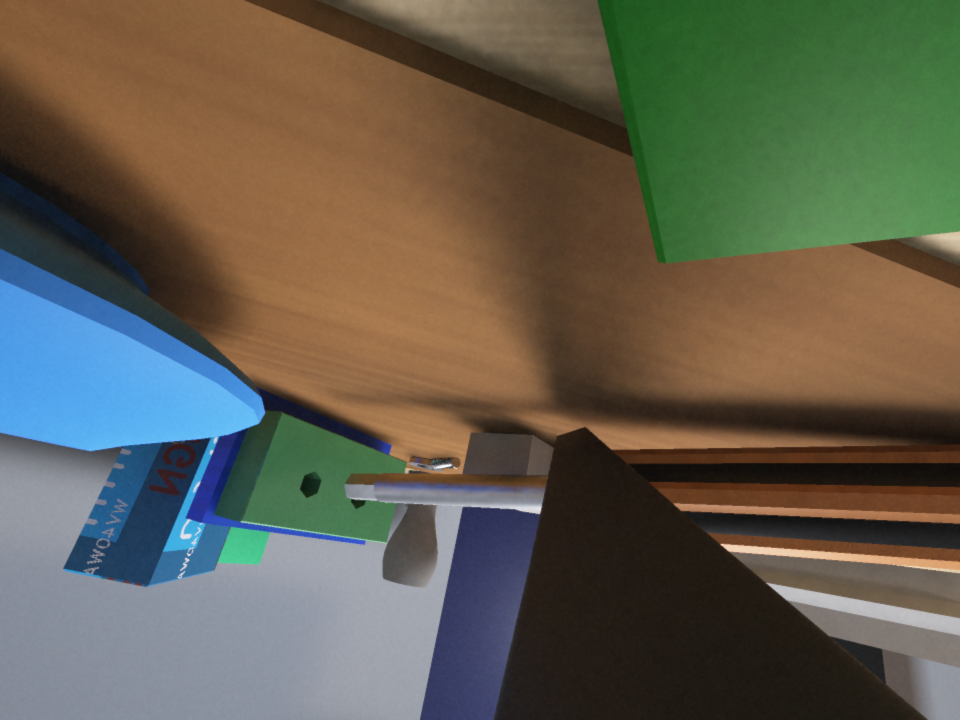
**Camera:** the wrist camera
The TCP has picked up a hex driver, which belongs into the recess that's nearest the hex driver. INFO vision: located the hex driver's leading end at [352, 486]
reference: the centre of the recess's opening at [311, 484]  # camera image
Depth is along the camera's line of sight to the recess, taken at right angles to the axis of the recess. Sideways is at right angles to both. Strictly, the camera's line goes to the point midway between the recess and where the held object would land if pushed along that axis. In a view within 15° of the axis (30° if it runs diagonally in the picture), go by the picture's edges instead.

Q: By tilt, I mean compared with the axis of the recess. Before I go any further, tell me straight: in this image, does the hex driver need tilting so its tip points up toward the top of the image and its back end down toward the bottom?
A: Yes
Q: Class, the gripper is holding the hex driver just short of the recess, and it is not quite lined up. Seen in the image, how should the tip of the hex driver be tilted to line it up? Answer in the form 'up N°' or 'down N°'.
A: up 6°
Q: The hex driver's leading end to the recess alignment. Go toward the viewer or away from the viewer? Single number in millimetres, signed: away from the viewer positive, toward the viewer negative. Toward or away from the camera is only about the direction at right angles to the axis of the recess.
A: +1.1
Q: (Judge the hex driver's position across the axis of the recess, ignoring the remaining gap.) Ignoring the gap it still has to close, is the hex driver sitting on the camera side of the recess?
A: Yes
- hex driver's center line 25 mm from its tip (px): [434, 489]
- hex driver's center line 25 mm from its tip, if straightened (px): [433, 500]
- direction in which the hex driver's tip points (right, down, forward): [-0.87, 0.11, 0.47]
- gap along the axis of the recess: 16.0 mm
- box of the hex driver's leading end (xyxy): [344, 475, 360, 497]
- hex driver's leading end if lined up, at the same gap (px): [354, 492]
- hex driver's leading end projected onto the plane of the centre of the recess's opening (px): [309, 478]
